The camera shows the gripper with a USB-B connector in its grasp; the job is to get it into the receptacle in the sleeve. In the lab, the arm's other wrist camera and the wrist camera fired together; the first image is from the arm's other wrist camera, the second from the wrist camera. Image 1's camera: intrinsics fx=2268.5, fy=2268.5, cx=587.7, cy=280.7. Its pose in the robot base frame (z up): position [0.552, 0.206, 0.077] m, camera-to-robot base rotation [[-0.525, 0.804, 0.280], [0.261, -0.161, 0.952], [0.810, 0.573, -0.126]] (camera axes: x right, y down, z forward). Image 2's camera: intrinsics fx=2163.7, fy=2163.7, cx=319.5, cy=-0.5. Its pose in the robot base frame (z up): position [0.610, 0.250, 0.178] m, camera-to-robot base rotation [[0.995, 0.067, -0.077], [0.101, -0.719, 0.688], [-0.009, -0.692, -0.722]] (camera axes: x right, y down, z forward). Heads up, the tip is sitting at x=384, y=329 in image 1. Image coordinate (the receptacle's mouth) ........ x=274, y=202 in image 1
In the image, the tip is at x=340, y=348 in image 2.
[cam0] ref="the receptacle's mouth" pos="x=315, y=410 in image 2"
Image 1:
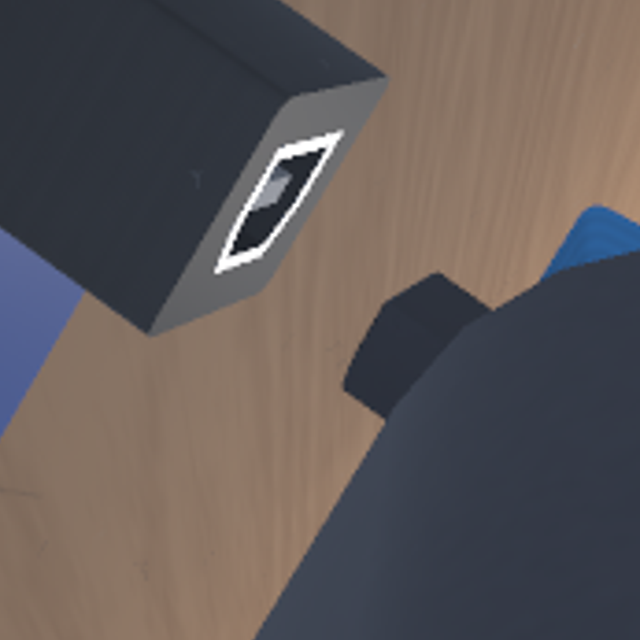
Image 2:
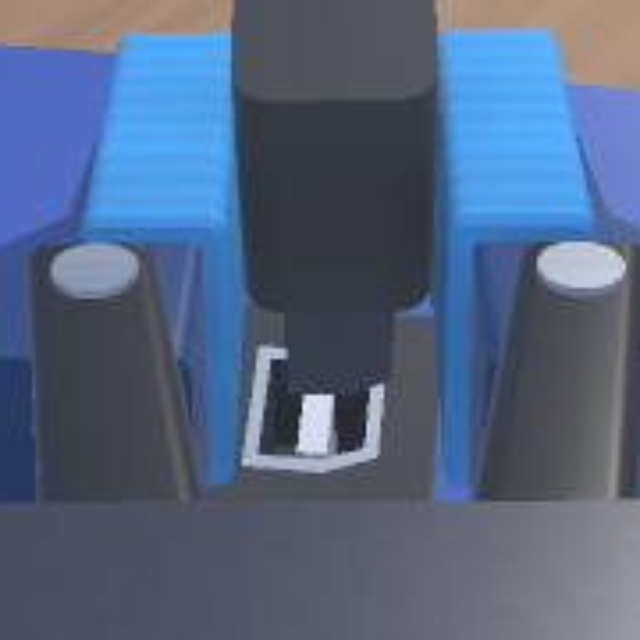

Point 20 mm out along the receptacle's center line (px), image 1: x=527, y=383
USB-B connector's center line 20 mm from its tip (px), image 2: x=337, y=170
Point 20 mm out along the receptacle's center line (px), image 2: x=312, y=246
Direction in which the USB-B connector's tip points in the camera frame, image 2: [0.02, 0.68, 0.73]
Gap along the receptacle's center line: 10.8 mm
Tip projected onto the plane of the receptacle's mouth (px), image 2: x=340, y=432
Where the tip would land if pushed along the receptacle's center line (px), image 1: x=247, y=231

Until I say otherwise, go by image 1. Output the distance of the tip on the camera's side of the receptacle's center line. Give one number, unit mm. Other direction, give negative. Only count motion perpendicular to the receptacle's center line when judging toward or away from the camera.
0.9

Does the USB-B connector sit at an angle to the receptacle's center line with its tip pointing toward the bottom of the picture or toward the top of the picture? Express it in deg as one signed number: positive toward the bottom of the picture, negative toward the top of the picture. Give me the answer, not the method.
0

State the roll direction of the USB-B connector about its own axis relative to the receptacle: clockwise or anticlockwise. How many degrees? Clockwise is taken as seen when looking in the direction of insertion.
6° anticlockwise

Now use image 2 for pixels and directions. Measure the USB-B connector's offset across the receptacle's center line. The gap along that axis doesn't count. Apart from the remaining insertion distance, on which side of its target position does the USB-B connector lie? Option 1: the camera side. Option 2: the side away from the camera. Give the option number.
1

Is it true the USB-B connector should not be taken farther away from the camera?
No
